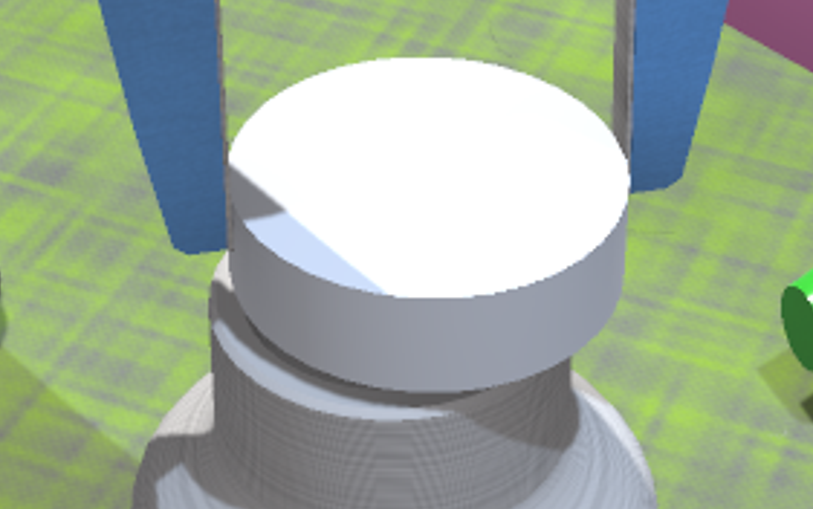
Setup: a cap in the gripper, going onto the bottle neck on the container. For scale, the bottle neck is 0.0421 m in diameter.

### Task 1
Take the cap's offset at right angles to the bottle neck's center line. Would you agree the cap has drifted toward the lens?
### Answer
No
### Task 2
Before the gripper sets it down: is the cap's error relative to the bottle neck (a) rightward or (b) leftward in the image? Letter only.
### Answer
a
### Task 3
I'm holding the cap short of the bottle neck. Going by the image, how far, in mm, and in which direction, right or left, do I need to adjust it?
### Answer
4 mm, left
